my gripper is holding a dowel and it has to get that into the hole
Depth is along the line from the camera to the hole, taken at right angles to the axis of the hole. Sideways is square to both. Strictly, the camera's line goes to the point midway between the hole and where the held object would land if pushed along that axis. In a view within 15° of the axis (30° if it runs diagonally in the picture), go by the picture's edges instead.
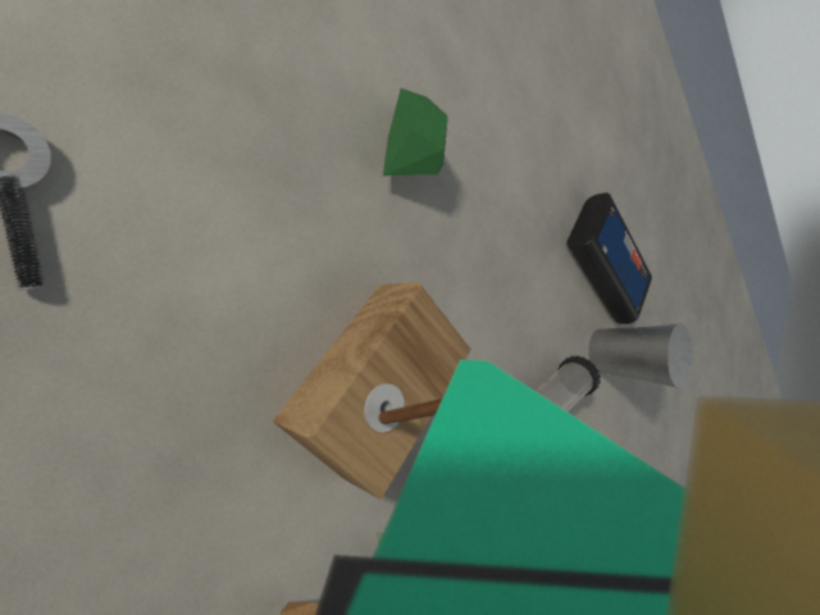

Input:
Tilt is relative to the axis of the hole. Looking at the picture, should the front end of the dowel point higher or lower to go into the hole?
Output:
higher
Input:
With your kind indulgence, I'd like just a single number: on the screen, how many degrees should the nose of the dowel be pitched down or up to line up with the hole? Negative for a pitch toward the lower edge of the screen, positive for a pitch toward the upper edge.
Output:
+15°
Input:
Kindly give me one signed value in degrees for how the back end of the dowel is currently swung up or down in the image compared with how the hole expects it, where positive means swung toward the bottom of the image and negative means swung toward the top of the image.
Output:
-15°
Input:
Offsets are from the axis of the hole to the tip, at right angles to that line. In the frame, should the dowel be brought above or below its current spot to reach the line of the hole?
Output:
Above
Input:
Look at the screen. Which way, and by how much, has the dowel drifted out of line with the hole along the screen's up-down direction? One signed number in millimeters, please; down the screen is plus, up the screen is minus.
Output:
+4 mm
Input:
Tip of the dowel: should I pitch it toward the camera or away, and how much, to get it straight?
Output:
Toward, 8°
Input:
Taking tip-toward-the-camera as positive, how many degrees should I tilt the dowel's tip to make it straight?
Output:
8 degrees
